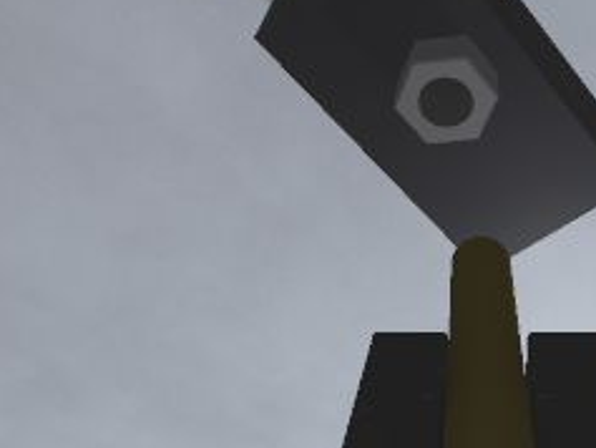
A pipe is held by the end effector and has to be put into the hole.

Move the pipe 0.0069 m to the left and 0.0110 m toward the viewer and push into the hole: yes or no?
No. Swing the pipe's back end 15 deg away from the viewer, pivoting on its tip. Then make that move, and guide it straight in.

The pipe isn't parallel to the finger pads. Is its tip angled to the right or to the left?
left
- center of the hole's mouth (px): (445,102)
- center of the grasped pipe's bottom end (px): (480,264)
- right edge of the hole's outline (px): (473,104)
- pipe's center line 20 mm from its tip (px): (483,322)
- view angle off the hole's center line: 28 deg
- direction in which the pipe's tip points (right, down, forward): [-0.04, -0.38, 0.93]

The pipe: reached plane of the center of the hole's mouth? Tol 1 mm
no
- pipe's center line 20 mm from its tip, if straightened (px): (480,353)
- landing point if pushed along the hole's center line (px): (481,157)
